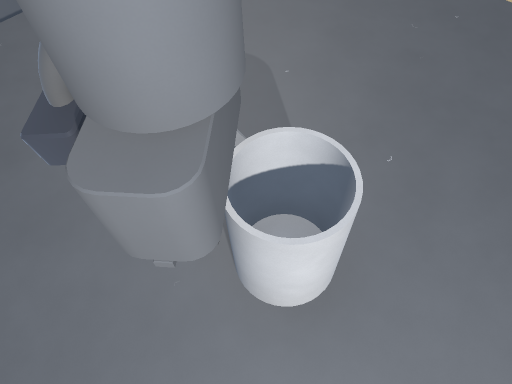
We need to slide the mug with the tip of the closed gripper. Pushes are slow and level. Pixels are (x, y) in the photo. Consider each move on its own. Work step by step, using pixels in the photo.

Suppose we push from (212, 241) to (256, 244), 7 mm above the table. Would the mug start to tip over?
Center of mass: (280, 222)
The push is 7 mm up, and the edge of the base is 41 mm past the center of mass.
Tipping takes table friction over about 5.9, and most tables have less.
Answer: No

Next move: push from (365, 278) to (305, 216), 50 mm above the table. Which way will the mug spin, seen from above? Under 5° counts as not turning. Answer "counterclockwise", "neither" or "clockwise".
Center of mass: (280, 222)
Looking along the push, its line passes 13 mm right of the center of mass.
Pushing on the right turns it counterclockwise.
Answer: counterclockwise
